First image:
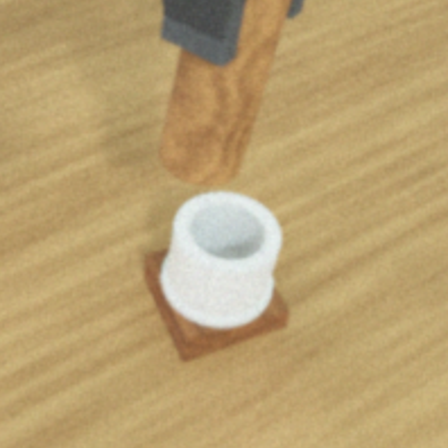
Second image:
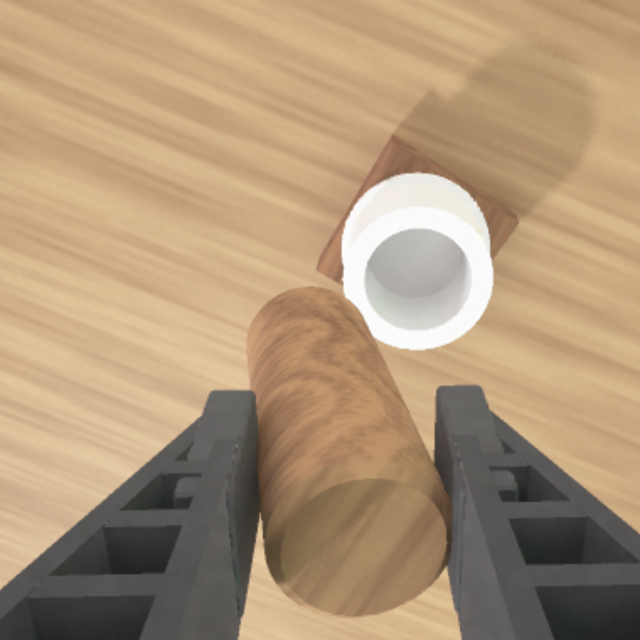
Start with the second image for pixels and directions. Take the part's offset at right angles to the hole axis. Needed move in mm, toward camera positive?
-1 mm
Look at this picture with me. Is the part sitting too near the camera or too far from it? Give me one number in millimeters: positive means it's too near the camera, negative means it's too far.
+1 mm
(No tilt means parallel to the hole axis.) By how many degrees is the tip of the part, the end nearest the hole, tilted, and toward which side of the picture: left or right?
11° to the left
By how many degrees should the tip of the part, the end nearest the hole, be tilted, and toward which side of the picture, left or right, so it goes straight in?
11° to the right
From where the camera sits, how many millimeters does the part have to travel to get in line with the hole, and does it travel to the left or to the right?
25 mm, to the right
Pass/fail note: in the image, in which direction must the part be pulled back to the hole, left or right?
Right
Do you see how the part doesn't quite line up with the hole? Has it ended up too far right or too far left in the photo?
It's ended up too far left.
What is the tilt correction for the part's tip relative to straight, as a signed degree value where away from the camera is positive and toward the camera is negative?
-2°
